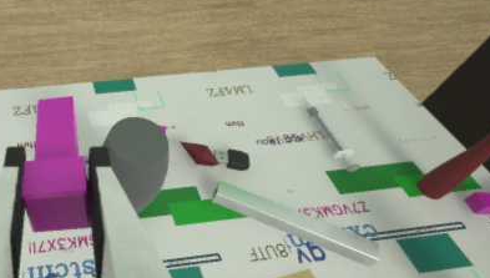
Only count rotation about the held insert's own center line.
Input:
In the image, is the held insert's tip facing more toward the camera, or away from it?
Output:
Away

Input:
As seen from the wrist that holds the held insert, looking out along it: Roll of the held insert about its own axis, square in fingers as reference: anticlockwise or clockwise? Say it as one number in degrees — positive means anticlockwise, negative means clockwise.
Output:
8
